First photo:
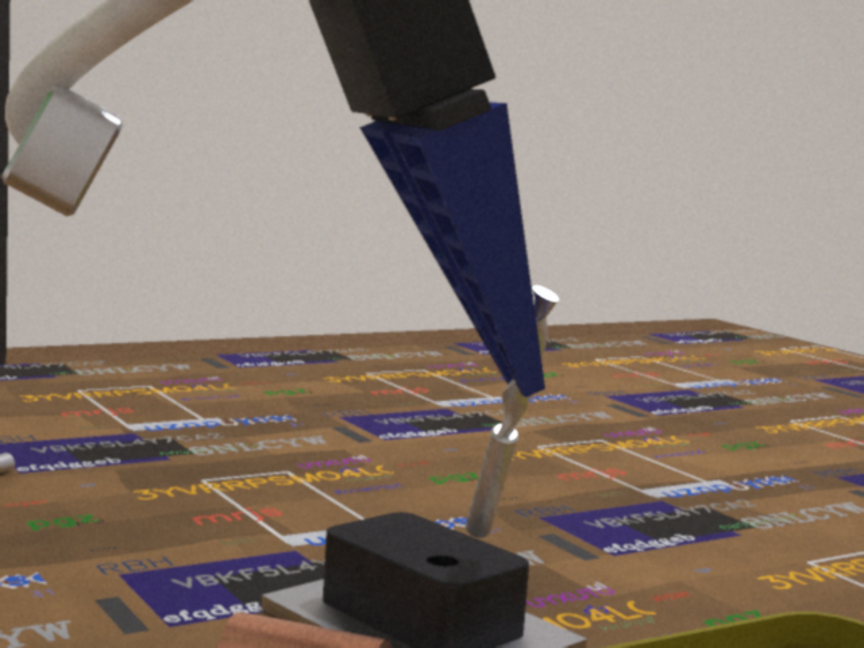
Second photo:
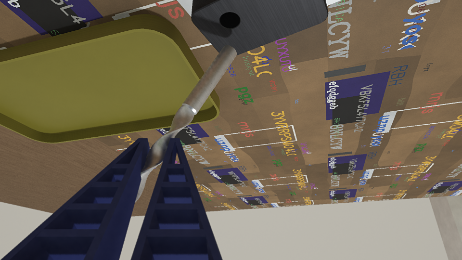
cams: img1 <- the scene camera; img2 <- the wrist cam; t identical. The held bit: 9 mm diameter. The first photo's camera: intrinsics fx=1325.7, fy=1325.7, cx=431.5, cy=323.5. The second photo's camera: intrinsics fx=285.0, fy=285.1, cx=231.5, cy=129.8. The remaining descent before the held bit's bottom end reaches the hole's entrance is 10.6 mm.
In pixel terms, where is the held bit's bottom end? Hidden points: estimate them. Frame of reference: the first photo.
(477, 530)
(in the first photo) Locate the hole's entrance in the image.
(442, 560)
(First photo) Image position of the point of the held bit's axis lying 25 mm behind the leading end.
(492, 478)
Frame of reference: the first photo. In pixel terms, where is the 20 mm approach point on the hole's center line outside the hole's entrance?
(446, 504)
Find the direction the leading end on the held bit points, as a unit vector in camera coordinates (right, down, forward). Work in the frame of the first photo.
[-0.18, 0.78, 0.60]
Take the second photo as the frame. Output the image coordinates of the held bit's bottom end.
(230, 50)
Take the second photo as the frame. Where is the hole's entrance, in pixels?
(229, 20)
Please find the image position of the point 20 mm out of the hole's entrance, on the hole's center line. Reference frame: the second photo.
(229, 47)
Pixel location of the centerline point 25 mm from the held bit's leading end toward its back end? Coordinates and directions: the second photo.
(209, 80)
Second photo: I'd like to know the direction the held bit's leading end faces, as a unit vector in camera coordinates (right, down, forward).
[0.47, -0.79, 0.39]
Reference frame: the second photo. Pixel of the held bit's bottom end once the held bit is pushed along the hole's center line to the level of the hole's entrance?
(230, 36)
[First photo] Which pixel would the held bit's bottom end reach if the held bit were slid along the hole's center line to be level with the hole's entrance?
(475, 559)
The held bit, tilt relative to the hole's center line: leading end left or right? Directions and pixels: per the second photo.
Right
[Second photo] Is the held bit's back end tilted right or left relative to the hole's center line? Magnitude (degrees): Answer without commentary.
28° left
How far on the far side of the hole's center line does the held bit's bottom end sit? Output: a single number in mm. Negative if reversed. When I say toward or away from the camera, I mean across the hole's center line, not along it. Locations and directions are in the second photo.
12.0
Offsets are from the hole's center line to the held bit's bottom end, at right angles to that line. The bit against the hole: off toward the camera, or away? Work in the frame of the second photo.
away
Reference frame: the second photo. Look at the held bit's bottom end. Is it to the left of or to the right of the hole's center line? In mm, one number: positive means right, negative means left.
0.5
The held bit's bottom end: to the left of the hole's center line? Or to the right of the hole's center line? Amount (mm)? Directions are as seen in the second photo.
0.5 mm right
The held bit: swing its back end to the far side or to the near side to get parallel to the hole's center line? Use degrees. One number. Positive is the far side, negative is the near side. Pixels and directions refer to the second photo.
-1
